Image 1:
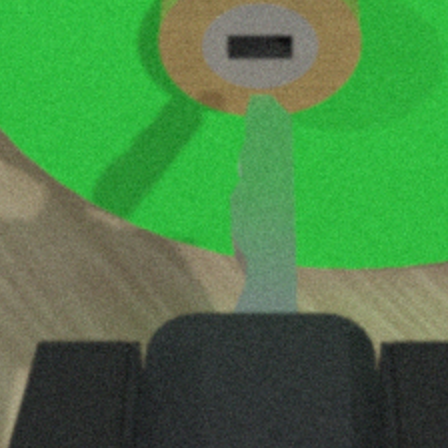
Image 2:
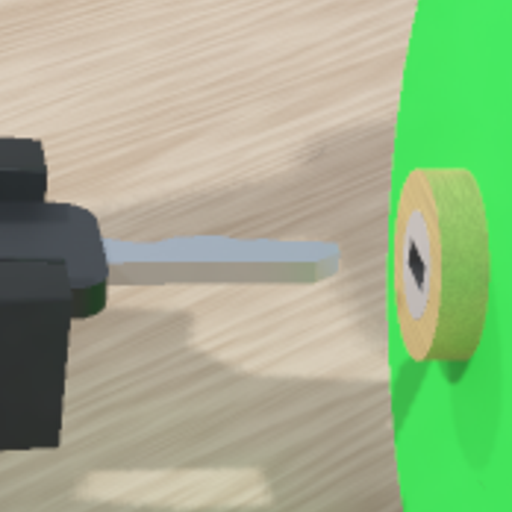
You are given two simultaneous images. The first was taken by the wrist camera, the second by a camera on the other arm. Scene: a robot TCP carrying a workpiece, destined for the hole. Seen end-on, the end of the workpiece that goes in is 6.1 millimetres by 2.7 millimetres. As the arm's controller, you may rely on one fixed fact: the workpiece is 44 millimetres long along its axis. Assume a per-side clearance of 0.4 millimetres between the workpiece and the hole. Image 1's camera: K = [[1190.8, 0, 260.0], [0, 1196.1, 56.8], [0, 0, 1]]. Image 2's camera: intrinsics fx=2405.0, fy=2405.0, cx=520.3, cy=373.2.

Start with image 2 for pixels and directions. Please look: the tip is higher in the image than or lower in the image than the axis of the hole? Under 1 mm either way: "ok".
ok
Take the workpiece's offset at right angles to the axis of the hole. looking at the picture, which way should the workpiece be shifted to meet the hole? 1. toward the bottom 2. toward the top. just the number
1
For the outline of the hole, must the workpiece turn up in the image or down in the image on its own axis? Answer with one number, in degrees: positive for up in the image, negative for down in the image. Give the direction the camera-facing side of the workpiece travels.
1
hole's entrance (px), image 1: [260, 47]
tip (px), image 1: [260, 103]
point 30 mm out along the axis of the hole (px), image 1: [260, 285]
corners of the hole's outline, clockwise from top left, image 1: [226, 35], [293, 34], [293, 58], [227, 59]
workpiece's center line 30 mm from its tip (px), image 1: [260, 373]
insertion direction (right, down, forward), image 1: [0.00, -0.69, 0.72]
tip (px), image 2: [337, 258]
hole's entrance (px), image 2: [416, 265]
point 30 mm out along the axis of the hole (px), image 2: [145, 266]
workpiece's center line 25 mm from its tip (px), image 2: [106, 259]
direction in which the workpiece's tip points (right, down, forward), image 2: [0.96, -0.02, 0.29]
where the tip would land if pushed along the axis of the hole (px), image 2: [417, 258]
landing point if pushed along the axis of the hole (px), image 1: [260, 40]
